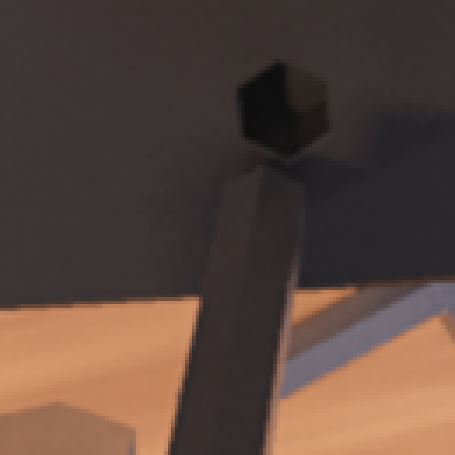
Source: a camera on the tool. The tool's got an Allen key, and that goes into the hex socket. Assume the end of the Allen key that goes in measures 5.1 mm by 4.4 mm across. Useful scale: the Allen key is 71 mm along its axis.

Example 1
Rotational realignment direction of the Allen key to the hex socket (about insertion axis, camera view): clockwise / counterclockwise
counterclockwise
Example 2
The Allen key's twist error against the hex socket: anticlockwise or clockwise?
The twist error is clockwise.
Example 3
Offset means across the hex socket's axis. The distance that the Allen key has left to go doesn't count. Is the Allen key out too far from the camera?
Yes
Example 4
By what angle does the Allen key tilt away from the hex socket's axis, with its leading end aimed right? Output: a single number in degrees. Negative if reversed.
2
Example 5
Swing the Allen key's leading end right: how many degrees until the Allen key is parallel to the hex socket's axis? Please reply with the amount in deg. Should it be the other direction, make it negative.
-2
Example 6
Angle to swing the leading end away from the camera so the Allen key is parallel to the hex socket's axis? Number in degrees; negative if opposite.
2
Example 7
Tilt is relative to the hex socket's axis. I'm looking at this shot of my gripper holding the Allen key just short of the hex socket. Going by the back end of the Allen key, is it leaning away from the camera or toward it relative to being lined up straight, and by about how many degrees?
Away from the camera, 2°
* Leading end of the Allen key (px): [265, 203]
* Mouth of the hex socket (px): [283, 112]
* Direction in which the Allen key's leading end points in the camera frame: [0.01, -0.61, 0.79]
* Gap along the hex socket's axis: 2.4 mm
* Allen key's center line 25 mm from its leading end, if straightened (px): [246, 412]
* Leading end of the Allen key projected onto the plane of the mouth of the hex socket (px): [267, 186]
